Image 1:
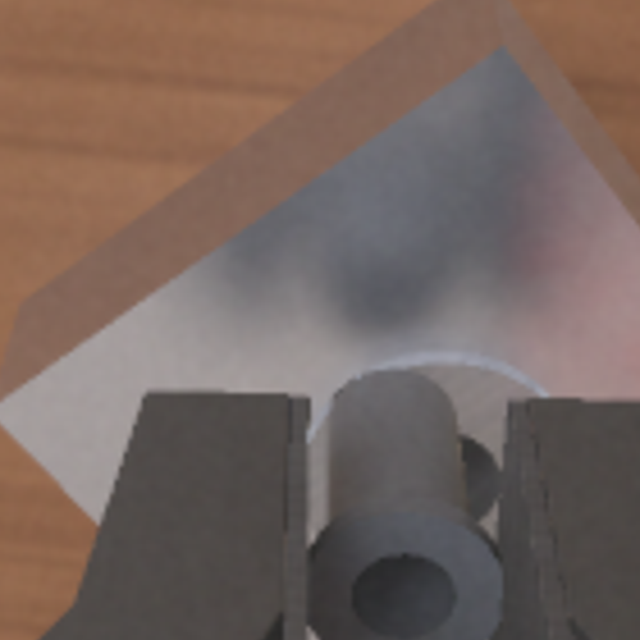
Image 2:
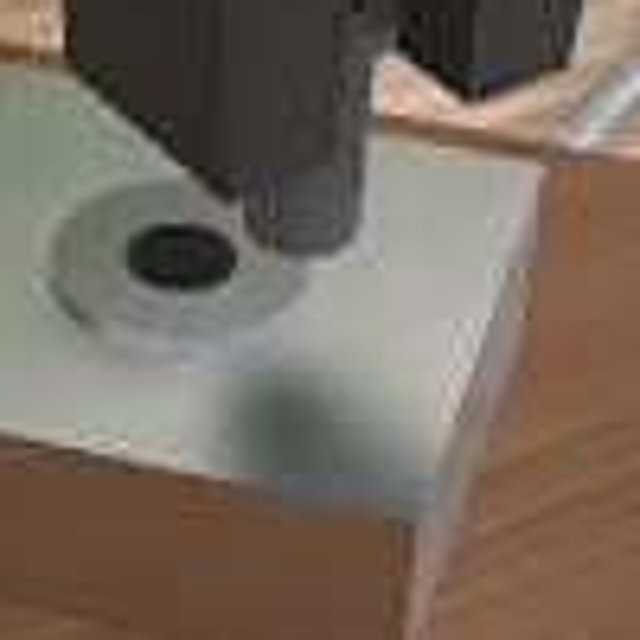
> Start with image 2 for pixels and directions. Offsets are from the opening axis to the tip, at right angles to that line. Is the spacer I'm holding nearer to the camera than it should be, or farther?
It's nearer than it should be.
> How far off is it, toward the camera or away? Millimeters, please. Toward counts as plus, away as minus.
+5 mm
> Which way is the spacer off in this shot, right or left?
It's off to the right.
